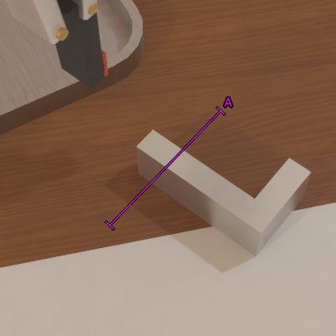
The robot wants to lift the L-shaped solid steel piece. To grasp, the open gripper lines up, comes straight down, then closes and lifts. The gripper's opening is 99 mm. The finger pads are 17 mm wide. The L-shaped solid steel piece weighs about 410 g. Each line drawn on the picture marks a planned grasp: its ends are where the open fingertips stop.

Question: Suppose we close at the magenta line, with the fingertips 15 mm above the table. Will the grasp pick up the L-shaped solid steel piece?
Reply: Yes
